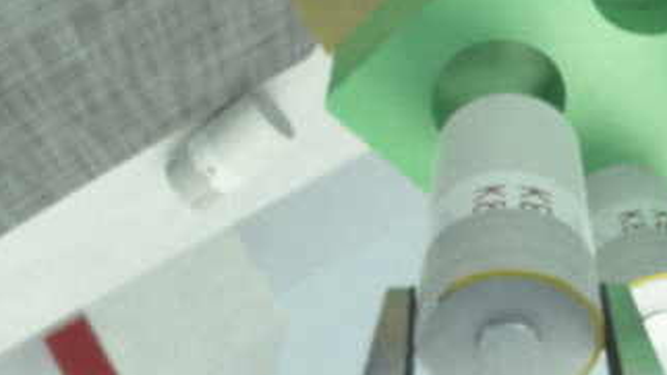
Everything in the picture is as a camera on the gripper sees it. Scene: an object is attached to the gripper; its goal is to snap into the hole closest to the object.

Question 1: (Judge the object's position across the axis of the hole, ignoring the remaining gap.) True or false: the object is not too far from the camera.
False

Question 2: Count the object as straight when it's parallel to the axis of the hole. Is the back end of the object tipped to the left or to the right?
left

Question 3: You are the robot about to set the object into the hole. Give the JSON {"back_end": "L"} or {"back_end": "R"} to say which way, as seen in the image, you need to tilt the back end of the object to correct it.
{"back_end": "R"}

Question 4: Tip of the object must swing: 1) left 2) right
1
